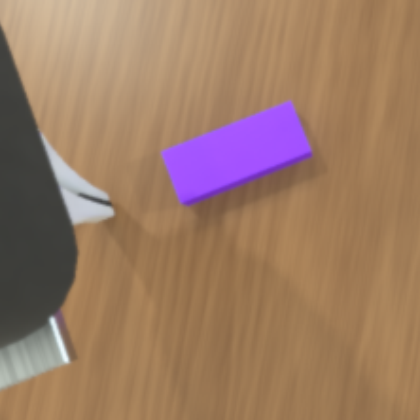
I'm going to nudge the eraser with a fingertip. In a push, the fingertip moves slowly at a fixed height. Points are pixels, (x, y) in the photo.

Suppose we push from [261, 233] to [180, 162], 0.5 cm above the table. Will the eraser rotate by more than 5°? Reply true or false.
true
